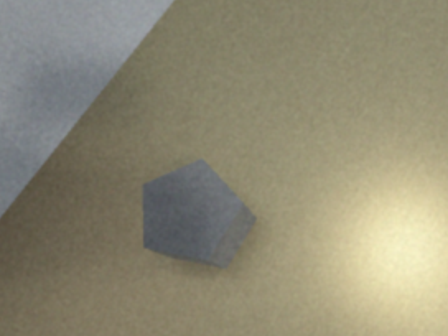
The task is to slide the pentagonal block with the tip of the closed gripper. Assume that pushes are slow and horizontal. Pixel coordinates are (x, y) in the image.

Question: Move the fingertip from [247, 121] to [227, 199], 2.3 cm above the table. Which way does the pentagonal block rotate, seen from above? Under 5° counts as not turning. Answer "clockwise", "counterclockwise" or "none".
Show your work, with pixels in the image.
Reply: In the image, it goes mostly down.
The center of mass is at [198, 217].
The push's line passes right of the center of mass.
Pushing down, right of the center of mass, turns it clockwise.
Answer: clockwise
